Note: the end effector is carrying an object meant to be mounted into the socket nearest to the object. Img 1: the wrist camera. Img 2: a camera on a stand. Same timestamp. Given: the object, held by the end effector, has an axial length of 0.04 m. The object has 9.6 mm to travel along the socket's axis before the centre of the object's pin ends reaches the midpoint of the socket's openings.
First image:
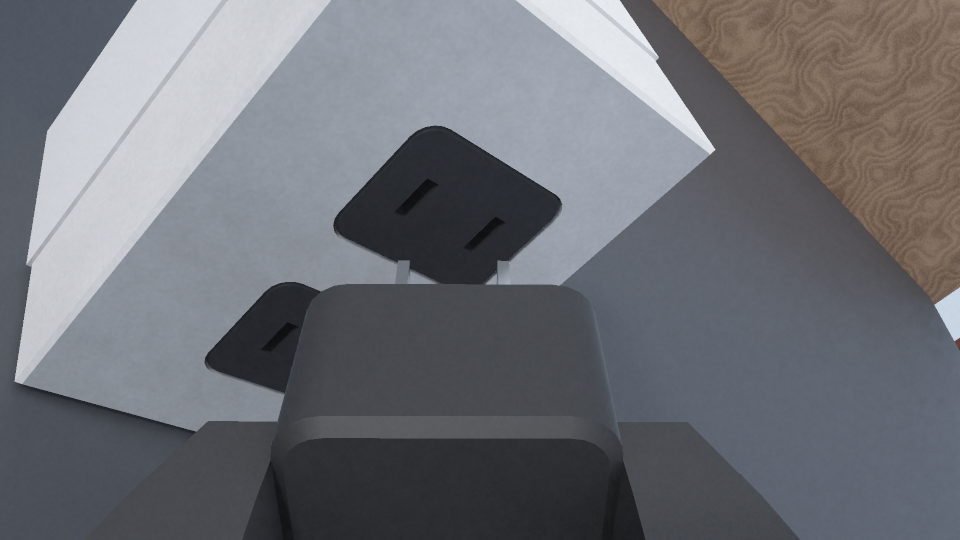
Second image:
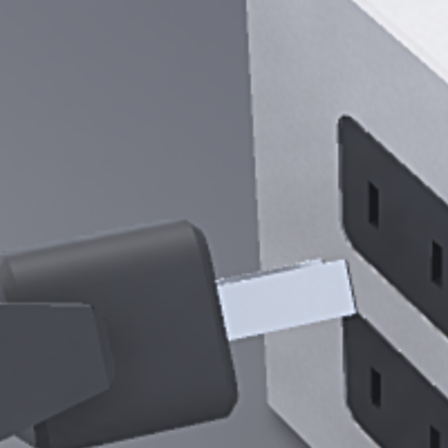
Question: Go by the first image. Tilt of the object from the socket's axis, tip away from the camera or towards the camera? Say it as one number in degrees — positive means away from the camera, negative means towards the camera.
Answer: 16
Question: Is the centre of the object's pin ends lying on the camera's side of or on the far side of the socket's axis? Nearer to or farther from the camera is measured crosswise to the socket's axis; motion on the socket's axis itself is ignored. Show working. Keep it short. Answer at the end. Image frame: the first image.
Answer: The first image: tip at [453, 279], socket at [451, 217]
The second image: tip at [339, 284], socket at [405, 235]
Let g be the gap along the axis, d the offset away from the first image's camera, and s the offset to the right in the first image
s ≈ -2.1 mm
In the first image it looks 7.7 mm out along the axis: 0.69 g + 0.72 d + 0.01 s = 7.7
In the second image it looks 1.8 mm across the axis (down is positive): 1.0 d - 0.1 s = 1.8
Solving: g = 9.5 mm, d = 1.6 mm
Answer: Far side
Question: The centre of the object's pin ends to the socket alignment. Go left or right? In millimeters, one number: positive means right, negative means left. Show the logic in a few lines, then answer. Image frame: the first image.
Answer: Tip at [453, 279], socket at [451, 217]
Gap along the axis ≈ 9.6 mm
Pushed straight in, it lands at [438, 230]
Its miss has a component of 15.7 px left
Scale that way ≈ 7.31 px/mm
Offset = 15.7 / 7.31 = 2.1 mm
Answer: 2.1
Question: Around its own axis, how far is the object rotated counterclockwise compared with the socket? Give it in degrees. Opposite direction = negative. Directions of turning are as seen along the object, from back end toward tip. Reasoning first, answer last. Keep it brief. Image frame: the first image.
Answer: Across its tip, its midline runs from [399, 279] to [508, 279]
Matched to the socket, that would run from [411, 248] to [494, 308]
So it's rolled about 41° counterclockwise
Answer: 41
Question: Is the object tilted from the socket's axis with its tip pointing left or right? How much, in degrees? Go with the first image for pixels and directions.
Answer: 10° right
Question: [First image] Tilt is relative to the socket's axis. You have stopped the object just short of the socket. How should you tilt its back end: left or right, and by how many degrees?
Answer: Right, 10°
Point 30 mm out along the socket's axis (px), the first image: [507, 391]
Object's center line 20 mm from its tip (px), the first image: [451, 378]
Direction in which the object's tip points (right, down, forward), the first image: [-0.01, -0.54, 0.84]
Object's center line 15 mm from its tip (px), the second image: [216, 310]
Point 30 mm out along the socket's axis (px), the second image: [193, 340]
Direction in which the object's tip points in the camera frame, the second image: [0.95, -0.22, 0.22]
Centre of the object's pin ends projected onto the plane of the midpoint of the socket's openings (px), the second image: [405, 252]
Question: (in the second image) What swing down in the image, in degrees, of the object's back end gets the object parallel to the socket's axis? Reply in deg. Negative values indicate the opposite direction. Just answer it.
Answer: 14
